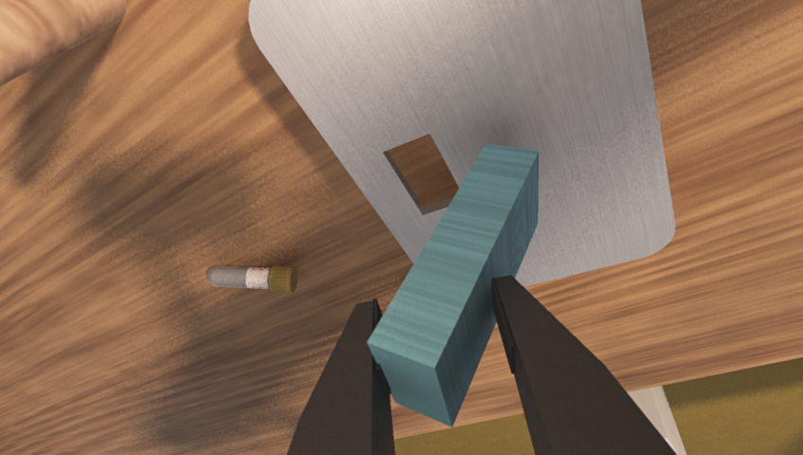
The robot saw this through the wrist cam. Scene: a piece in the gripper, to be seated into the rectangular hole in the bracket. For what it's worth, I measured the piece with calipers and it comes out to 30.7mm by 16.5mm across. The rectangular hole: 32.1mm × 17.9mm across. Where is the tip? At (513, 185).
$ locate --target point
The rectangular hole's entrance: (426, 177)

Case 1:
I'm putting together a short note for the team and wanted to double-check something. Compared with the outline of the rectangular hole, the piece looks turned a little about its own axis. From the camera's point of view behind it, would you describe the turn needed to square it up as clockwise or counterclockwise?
Counterclockwise

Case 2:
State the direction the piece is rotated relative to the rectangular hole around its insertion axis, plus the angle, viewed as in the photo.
clockwise, 16.5°

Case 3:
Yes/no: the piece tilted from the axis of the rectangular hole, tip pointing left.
no

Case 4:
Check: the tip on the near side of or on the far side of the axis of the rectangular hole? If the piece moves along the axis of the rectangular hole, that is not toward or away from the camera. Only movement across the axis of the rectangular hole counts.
near side

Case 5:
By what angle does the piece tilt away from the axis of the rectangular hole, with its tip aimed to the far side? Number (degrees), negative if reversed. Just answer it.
-2.9

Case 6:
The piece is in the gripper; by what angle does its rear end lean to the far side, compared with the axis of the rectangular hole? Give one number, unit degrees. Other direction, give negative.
2.9

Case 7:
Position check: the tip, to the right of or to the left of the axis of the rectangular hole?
right

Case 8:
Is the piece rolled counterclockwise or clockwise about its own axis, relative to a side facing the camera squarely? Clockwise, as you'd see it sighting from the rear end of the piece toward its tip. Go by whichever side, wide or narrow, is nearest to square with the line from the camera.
counterclockwise
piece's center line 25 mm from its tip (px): (486, 239)
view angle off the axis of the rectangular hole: 37.8°
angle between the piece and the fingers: 32.6°
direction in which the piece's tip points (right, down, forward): [0.45, -0.69, 0.57]
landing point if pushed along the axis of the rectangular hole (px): (509, 165)
